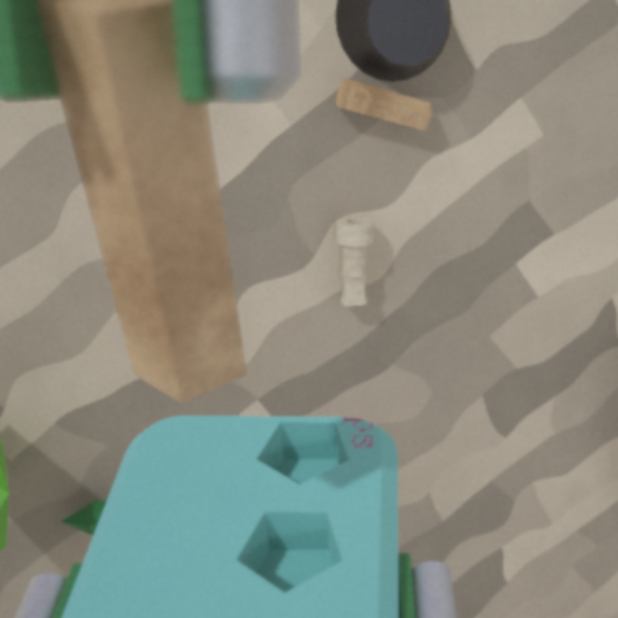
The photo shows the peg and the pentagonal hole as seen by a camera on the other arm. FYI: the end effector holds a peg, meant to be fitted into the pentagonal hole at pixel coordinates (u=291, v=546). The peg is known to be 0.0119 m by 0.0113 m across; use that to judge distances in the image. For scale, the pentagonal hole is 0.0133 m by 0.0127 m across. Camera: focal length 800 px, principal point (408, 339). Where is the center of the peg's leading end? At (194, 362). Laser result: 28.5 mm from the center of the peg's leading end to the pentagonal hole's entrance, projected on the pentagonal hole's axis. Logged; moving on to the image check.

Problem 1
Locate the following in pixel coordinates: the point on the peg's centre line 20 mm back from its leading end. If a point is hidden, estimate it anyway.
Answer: (161, 197)

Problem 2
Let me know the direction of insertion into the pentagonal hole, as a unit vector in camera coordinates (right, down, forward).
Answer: [-0.02, 0.80, 0.60]

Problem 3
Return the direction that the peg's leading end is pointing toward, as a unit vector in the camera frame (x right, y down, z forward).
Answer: [-0.02, 0.77, 0.63]

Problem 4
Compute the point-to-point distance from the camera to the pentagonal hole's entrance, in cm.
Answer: 10.6 cm

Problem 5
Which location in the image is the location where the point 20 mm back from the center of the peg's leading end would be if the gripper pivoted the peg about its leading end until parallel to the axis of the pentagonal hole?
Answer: (164, 193)

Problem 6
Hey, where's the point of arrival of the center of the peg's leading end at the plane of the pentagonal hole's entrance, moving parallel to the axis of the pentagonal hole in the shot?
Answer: (224, 536)

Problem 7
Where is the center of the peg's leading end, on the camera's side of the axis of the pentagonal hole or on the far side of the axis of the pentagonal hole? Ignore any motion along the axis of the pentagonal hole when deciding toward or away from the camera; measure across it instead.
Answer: Far side

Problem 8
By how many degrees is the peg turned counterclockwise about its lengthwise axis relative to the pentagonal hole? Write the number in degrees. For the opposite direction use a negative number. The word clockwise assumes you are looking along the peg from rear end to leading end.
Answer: 0.0

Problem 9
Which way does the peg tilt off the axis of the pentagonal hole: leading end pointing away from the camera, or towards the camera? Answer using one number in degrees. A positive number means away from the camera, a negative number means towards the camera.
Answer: 2.5

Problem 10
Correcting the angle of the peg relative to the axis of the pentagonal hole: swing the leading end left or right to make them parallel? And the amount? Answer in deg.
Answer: Left, 0.9°
